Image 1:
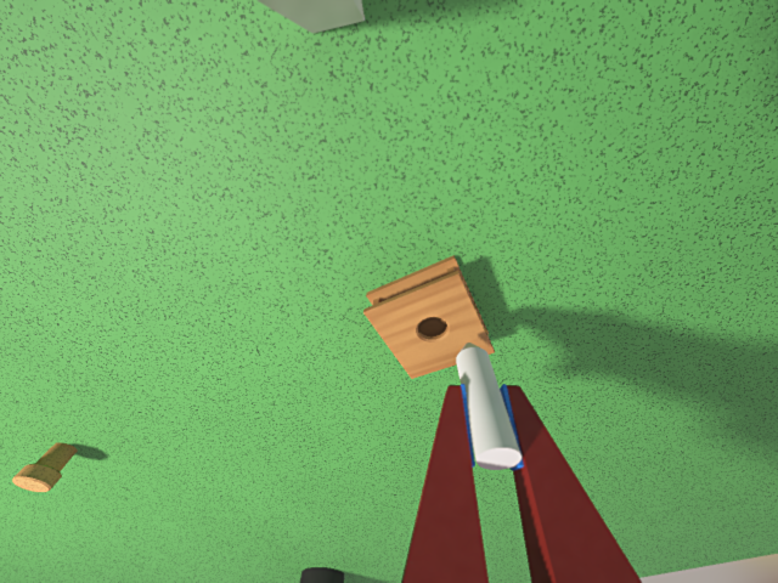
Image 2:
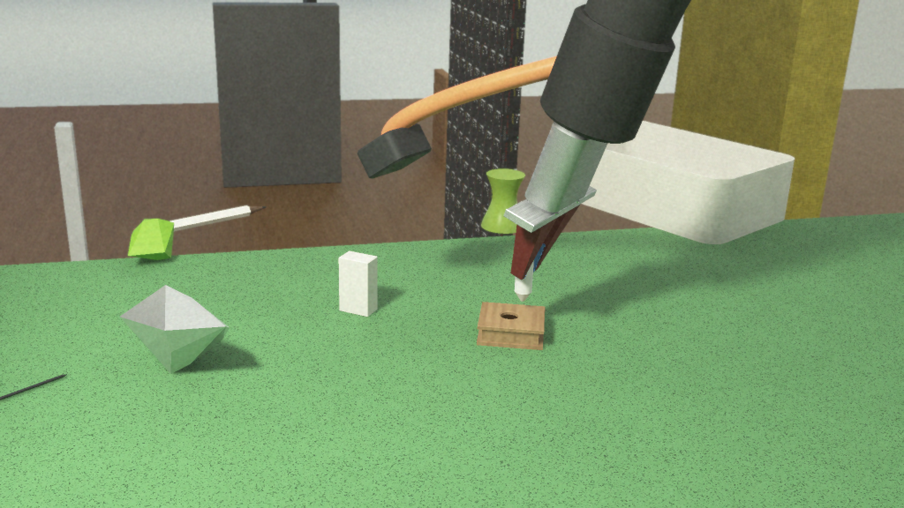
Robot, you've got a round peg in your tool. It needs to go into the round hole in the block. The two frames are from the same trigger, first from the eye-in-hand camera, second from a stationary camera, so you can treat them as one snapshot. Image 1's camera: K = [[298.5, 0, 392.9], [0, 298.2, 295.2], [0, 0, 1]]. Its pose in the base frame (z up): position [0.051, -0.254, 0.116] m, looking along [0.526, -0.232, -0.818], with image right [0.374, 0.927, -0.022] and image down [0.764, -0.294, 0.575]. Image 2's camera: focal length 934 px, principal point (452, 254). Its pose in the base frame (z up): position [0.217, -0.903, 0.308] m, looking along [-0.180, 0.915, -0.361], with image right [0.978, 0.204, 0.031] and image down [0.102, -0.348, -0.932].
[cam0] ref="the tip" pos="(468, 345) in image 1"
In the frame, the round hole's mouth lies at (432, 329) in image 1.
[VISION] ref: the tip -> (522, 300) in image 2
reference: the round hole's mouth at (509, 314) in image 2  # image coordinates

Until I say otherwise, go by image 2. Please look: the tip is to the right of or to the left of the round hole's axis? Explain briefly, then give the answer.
Tip at (522, 300), round hole at (509, 314)
Gap along the axis ≈ 6.9 mm
Pushed straight in, it lands at (521, 309)
Its miss has a component of 12.1 px right
Scale that way ≈ 1.34 px/mm
Offset = 12.1 / 1.34 = 9.0 mm
Answer: Right
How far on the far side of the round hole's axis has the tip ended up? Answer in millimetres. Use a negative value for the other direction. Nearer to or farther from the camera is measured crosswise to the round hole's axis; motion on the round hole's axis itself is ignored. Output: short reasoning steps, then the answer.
Image 2: tip at (522, 300), round hole at (509, 314)
Image 1: tip at (468, 345), round hole at (432, 329)
Let g be the gap along the axis, d the offset away from image 2's camera, and s the offset to the right in image 2
s ≈ 9.0 mm
In image 2 it looks 11.3 mm out along the axis: 0.91 g + 0.42 d = 11.3
In image 1 it looks 14.4 mm across the axis (right is positive): 0.95 d + 0.32 s = 14.4
Solving: g = 6.8 mm, d = 12.1 mm
Answer: 12.1
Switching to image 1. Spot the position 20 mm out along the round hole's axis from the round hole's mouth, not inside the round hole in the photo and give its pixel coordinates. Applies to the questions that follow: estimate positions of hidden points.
(437, 364)
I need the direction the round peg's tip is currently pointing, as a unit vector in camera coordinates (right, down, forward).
[0.02, -0.57, 0.82]
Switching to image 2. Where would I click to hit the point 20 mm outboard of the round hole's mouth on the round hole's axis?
(510, 290)
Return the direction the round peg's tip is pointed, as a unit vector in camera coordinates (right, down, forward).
[-0.03, 0.93, 0.36]
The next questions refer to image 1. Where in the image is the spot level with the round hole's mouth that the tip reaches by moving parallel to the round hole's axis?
(465, 334)
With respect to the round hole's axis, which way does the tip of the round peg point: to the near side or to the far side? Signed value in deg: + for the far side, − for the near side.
0
